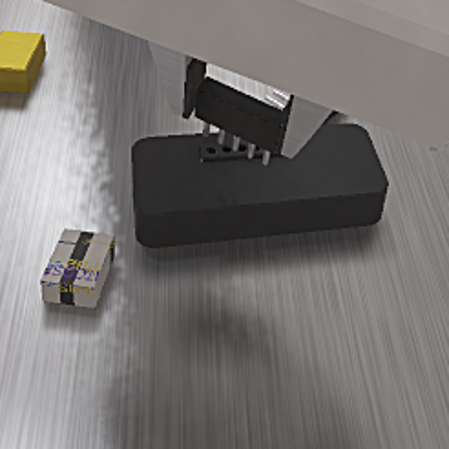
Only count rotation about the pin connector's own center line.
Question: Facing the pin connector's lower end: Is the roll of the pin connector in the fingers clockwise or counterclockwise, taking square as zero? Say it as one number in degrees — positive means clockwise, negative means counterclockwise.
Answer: -5

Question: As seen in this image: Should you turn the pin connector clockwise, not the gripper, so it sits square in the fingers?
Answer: No

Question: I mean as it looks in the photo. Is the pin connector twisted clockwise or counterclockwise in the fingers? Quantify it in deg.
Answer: 5° clockwise
